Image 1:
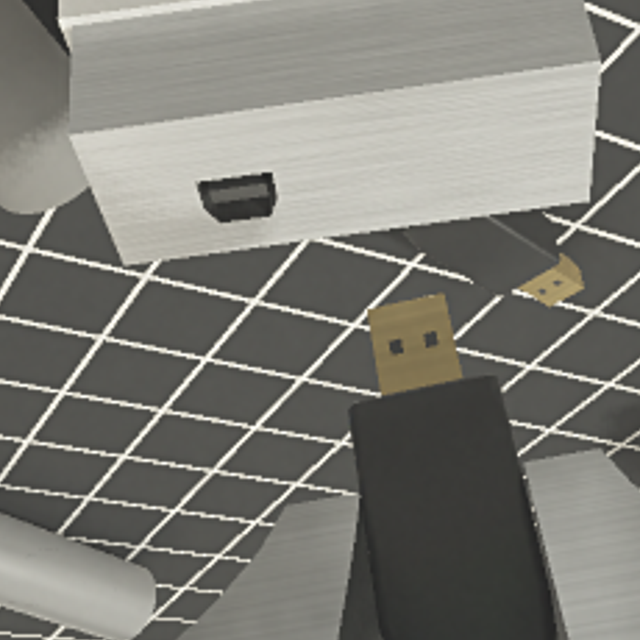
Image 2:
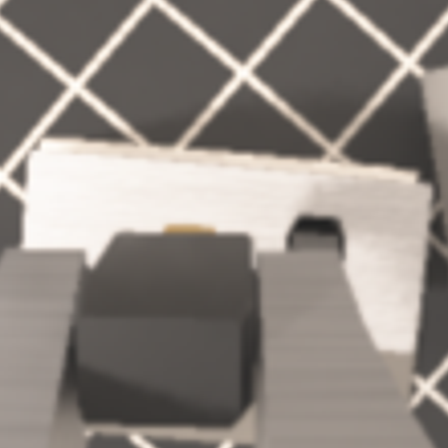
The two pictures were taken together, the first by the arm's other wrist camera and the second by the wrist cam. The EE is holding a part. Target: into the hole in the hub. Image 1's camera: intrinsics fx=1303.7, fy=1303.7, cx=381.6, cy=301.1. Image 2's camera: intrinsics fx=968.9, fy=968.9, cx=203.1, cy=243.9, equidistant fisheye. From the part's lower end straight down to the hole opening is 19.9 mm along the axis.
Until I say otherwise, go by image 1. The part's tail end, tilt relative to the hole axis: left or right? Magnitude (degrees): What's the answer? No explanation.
1° right

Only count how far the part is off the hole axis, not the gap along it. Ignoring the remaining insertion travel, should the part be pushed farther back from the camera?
Yes.

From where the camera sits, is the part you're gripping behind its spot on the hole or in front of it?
In front

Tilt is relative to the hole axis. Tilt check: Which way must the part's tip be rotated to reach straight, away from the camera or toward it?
The tip must be rotated 6° toward the camera.

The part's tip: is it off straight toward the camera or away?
Away, by 6°.
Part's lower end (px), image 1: [410, 321]
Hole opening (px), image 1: [239, 198]
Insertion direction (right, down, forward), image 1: [-0.11, -0.82, 0.56]
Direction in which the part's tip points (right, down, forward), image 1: [-0.13, -0.76, 0.64]
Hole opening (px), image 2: [316, 243]
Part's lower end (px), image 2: [189, 255]
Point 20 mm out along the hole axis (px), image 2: [335, 261]
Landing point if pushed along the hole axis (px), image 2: [192, 238]
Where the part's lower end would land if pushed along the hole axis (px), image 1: [388, 173]
